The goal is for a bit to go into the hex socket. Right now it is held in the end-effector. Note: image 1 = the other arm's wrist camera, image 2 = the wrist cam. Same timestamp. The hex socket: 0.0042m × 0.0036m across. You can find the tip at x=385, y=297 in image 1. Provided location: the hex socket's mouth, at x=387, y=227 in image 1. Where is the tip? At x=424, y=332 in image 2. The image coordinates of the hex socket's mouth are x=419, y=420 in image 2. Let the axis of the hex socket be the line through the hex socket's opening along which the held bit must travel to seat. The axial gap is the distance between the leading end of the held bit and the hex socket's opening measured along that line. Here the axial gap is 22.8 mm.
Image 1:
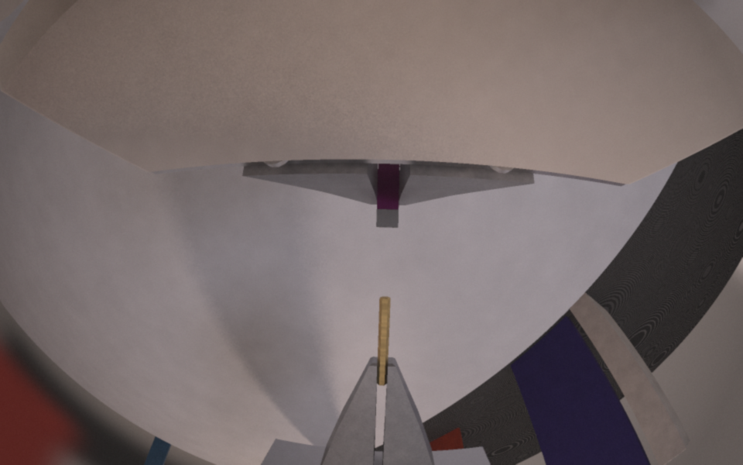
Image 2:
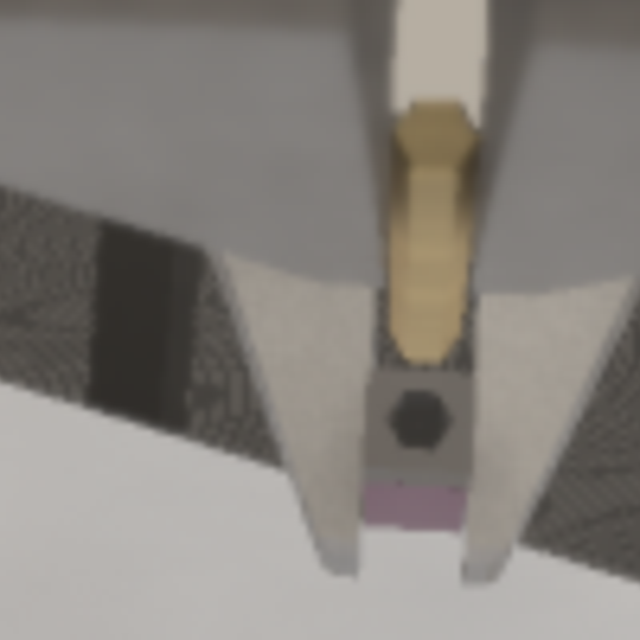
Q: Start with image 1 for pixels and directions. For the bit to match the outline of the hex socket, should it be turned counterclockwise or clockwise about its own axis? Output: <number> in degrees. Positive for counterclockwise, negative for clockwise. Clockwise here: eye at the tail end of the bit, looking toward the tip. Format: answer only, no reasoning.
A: 0
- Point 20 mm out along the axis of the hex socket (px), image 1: x=385, y=288
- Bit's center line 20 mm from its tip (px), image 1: x=383, y=353
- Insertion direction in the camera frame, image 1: [0.03, -1.00, 0.01]
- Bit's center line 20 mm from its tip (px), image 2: x=431, y=223
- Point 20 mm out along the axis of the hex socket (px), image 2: x=424, y=344
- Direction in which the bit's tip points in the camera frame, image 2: [0.04, 0.16, 0.99]
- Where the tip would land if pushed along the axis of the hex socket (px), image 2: x=419, y=420
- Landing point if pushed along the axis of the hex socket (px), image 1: x=387, y=227

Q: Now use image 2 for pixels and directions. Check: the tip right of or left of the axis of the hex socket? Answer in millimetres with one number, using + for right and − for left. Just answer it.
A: 0.0

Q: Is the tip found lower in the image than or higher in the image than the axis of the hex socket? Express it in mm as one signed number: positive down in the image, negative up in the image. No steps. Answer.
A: 0.0
